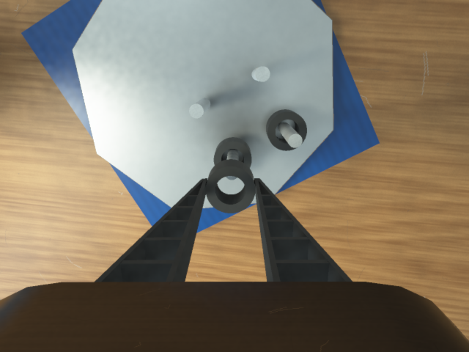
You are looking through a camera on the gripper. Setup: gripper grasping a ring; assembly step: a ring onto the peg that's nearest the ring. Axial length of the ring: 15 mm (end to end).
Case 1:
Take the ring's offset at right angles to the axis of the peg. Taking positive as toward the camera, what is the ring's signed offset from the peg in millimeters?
-2.1 mm

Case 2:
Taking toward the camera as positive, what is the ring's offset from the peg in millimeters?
-2.1 mm
